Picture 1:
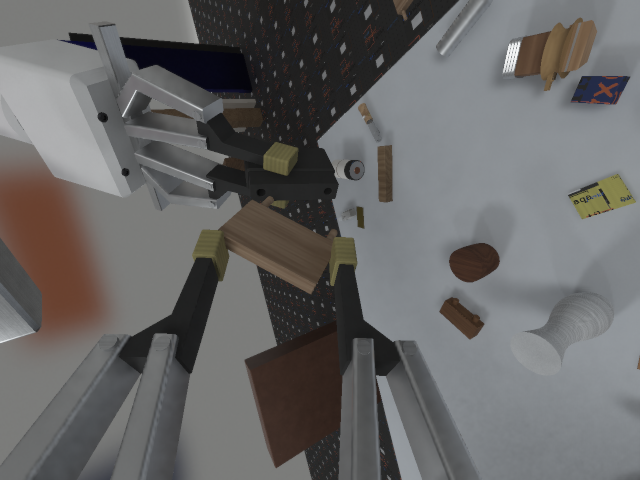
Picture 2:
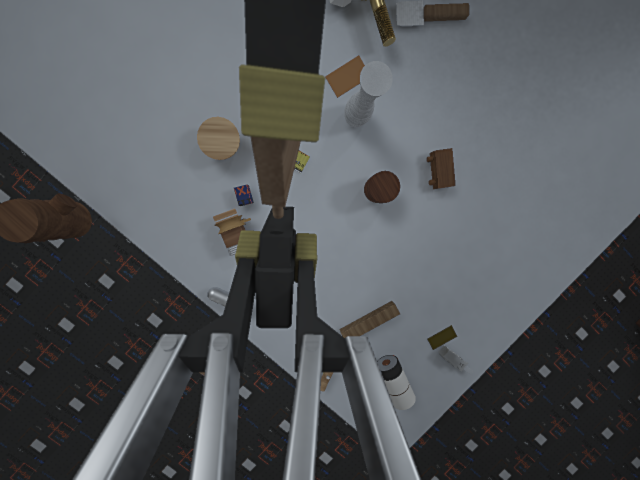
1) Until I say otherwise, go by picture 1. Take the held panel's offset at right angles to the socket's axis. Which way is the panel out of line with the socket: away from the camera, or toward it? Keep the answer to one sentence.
It is out of line away from the camera.

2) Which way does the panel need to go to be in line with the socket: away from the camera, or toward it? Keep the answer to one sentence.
It needs to go toward the camera.

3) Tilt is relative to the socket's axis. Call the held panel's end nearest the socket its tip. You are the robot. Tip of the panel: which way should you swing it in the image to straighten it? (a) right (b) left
b

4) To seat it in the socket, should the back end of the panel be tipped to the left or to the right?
right

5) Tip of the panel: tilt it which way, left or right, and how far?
34.0° to the left

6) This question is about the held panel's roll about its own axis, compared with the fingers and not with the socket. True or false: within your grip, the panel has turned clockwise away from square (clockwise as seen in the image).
True

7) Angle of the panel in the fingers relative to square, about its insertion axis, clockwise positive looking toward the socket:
+11.2°

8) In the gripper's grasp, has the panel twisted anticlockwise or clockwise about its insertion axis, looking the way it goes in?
Clockwise

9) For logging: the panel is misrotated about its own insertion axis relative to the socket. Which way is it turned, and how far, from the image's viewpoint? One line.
clockwise 7.4 degrees

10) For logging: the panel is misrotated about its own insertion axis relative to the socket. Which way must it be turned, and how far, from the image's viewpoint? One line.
counterclockwise 7.4 degrees

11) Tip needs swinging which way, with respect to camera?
Toward the camera.

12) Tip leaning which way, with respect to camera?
Away from the camera.
